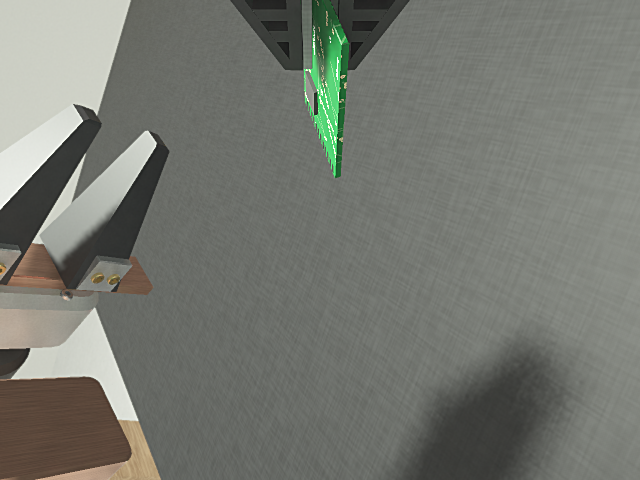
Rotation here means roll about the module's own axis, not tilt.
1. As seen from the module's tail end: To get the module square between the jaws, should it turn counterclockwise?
no
